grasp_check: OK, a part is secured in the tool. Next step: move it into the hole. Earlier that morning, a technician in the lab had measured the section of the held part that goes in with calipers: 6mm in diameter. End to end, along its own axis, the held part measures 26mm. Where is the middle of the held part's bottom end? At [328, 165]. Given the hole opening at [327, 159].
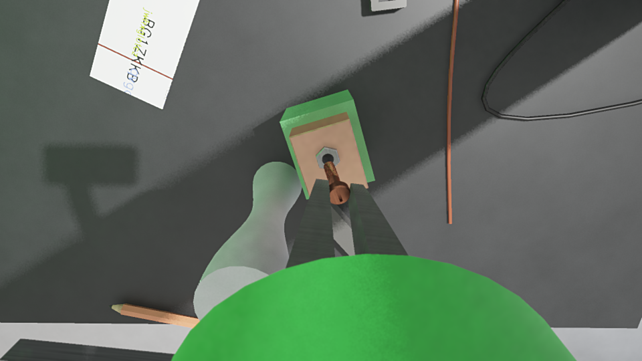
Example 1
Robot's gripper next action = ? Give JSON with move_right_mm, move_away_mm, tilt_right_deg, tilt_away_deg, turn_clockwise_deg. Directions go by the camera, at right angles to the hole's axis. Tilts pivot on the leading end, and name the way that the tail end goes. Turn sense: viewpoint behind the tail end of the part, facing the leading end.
{"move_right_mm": -0.3, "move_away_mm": 1.0, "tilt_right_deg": -9, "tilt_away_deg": -16, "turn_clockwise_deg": 0}
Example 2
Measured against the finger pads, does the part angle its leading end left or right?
left
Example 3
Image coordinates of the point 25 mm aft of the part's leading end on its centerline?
[339, 194]
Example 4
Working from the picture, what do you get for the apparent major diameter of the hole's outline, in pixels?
12 px
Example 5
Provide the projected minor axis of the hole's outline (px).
12 px
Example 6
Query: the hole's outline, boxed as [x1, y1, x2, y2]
[321, 153, 333, 165]
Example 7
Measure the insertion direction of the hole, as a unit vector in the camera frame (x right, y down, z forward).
[0.00, -0.35, 0.94]
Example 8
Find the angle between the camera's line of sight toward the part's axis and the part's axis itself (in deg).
36 degrees
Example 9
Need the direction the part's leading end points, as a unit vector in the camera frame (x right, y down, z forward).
[-0.18, -0.58, 0.79]
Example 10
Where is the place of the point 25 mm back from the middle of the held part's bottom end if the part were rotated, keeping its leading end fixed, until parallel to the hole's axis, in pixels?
[330, 182]
